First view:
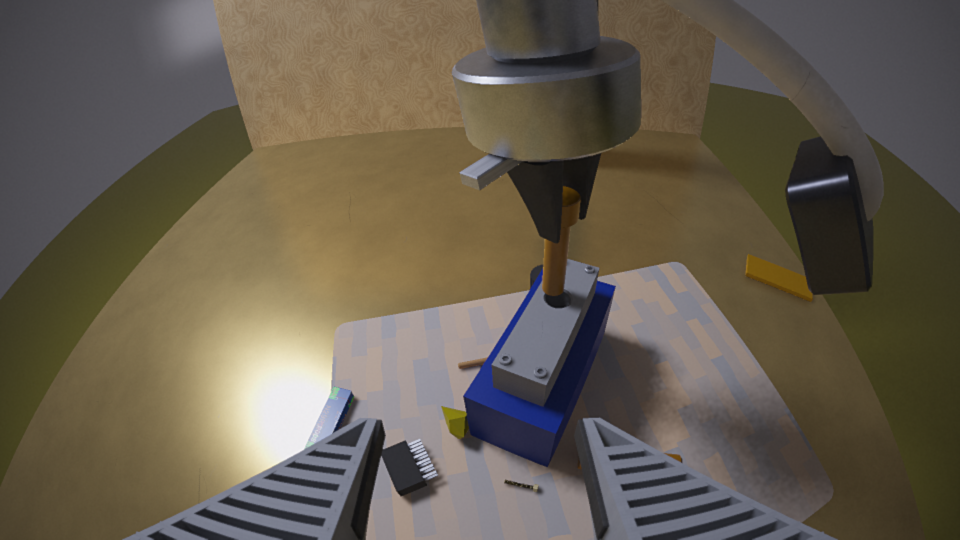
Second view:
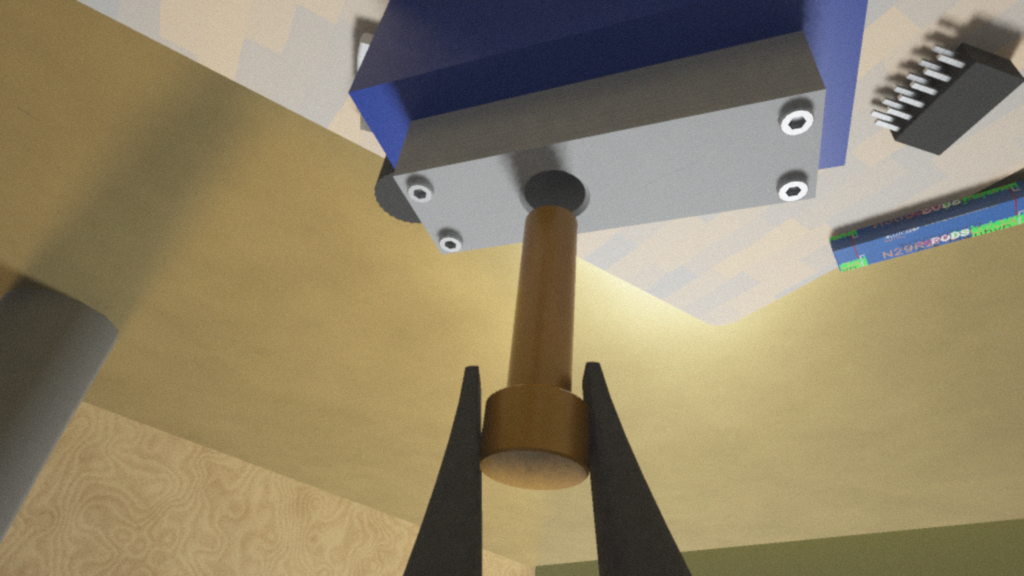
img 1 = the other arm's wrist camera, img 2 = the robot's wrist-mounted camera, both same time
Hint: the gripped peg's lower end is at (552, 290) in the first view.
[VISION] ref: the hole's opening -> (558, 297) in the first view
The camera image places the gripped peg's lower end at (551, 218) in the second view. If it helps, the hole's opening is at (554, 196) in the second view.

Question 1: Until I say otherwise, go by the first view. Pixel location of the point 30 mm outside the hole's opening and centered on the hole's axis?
(562, 260)
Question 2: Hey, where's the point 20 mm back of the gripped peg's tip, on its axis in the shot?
(555, 265)
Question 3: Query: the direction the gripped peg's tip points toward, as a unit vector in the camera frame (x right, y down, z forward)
[0.06, 0.76, 0.65]
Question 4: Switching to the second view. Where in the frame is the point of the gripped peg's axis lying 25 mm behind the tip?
(545, 296)
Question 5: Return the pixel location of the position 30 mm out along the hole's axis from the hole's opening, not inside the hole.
(547, 290)
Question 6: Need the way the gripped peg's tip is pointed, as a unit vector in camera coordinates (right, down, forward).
[0.09, -0.79, 0.60]
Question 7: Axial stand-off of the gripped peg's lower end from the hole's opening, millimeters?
3 mm
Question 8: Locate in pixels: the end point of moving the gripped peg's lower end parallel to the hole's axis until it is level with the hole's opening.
(552, 210)
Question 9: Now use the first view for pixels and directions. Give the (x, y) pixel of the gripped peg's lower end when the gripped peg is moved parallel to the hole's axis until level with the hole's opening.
(552, 294)
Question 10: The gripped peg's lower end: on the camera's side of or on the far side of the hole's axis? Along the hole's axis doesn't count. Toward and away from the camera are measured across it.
far side
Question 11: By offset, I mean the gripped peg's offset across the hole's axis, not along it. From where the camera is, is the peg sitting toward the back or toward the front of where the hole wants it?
back
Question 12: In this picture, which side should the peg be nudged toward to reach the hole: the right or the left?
It should be nudged toward the right.
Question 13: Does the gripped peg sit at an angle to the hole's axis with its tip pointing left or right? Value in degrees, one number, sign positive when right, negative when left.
0
